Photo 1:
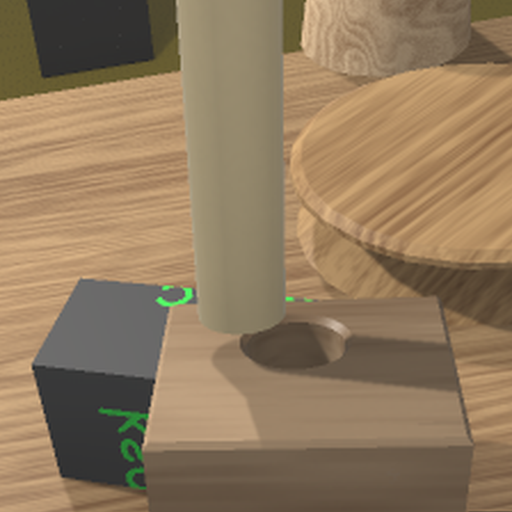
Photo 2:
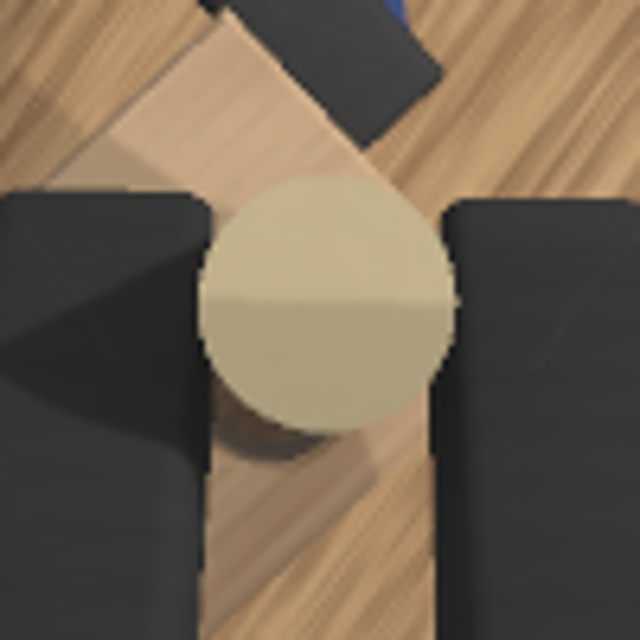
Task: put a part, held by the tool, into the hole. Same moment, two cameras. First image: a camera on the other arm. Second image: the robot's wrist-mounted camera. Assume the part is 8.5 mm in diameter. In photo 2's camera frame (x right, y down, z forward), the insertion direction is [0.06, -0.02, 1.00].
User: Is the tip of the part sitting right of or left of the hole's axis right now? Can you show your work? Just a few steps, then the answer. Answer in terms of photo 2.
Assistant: Tip at (318, 311), hole at (265, 382)
Gap along the axis ≈ 3.7 mm
Pushed straight in, it lands at (317, 311)
Its miss has a component of 52.4 px right
Scale that way ≈ 16.56 px/mm
Offset = 52.4 / 16.56 = 3.2 mm
Answer: Right
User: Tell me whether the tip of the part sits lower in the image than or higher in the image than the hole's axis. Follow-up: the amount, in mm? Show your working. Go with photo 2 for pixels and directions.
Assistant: Tip at (318, 311), hole at (265, 382)
Gap along the axis ≈ 3.7 mm
Pushed straight in, it lands at (317, 311)
Its miss has a component of 70.9 px up in the image
Scale that way ≈ 16.54 px/mm
Offset = 70.9 / 16.54 = 4.3 mm
Answer: 4.3 mm higher
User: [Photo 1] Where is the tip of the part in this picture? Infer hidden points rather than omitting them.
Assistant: (241, 313)
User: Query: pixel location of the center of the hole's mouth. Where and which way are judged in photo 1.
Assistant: (295, 340)
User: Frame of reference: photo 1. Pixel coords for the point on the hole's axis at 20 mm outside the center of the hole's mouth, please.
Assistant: (294, 136)
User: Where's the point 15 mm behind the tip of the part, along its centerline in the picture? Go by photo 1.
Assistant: (235, 158)
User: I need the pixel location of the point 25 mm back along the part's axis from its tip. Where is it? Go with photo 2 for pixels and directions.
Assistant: (319, 309)
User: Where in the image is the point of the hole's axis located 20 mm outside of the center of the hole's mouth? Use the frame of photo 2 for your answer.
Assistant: (260, 389)
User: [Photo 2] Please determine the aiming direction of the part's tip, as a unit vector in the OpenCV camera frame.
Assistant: [0.06, -0.02, 1.00]
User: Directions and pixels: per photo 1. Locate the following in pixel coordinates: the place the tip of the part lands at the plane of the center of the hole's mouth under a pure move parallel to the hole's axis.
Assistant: (243, 346)
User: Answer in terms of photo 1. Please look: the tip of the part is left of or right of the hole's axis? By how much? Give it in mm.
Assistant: 5.3 mm left
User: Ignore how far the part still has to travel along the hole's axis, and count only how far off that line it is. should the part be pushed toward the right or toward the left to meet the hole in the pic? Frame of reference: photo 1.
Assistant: toward the right
